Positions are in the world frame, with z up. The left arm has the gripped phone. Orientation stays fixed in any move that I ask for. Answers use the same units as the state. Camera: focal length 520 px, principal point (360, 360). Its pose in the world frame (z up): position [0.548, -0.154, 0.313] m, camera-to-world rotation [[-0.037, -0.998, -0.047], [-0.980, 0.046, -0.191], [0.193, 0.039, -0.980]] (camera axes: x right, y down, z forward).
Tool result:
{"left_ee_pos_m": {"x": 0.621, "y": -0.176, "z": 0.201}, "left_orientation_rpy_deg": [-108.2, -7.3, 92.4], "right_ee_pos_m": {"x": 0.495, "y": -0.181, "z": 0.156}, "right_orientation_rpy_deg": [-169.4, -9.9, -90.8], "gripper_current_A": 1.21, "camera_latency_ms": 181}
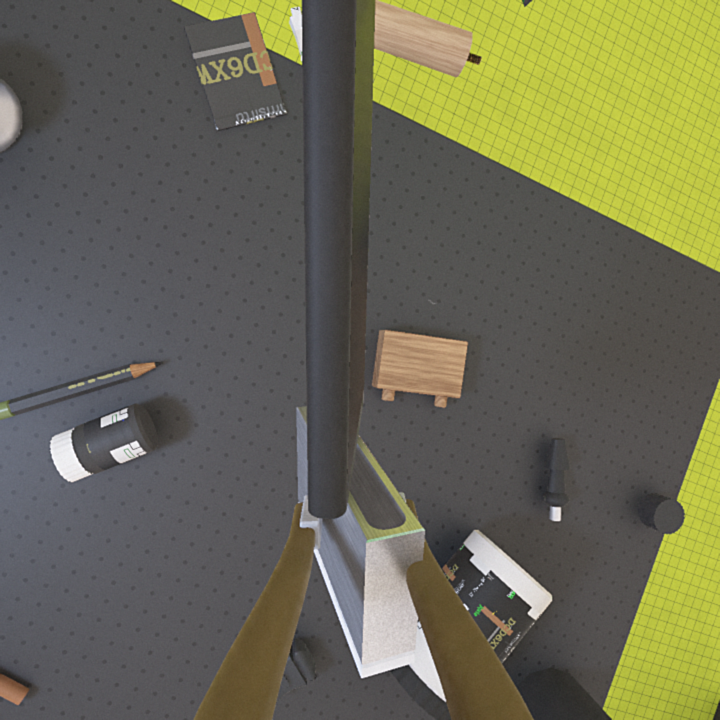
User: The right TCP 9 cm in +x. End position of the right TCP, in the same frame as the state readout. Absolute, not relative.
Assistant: {"x": 0.585, "y": -0.181, "z": 0.156}
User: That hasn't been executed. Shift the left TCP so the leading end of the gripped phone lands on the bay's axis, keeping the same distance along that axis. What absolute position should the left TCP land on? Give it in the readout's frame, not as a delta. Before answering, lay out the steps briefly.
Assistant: Now at {"x": 0.621, "y": -0.176, "z": 0.201}
Move by {"x": 0.001, "y": -0.003, "z": -0.003}
x: 0.621 + 0.001 = 0.622
y: -0.176 - 0.003 = -0.179
z: 0.201 - 0.003 = 0.198
=> {"x": 0.622, "y": -0.179, "z": 0.198}
